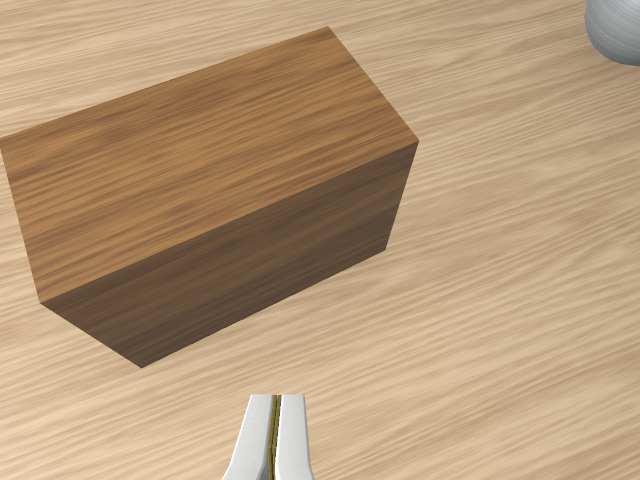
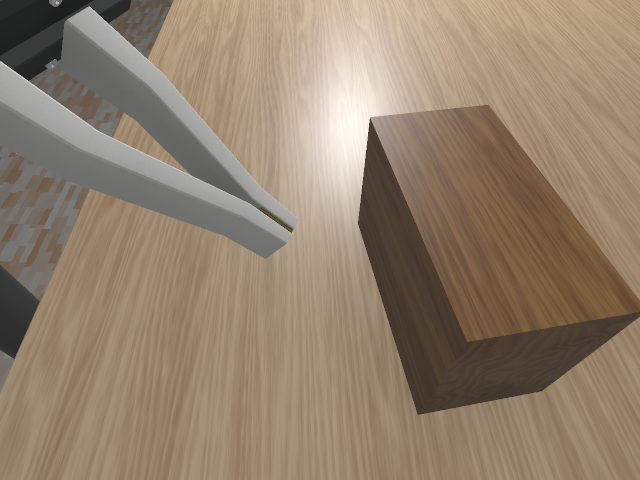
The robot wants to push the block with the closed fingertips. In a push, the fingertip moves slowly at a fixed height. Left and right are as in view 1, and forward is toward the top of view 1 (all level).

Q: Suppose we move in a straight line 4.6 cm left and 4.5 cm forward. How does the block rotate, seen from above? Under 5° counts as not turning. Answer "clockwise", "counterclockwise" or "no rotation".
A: clockwise

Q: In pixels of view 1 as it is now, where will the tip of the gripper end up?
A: (140, 271)
